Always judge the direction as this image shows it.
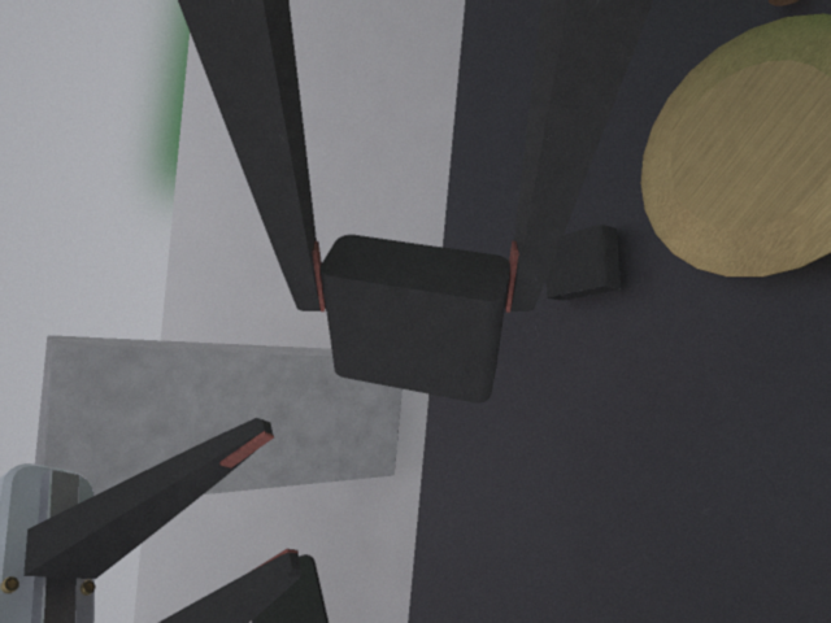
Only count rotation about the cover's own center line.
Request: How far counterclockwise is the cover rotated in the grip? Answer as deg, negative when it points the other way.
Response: -14
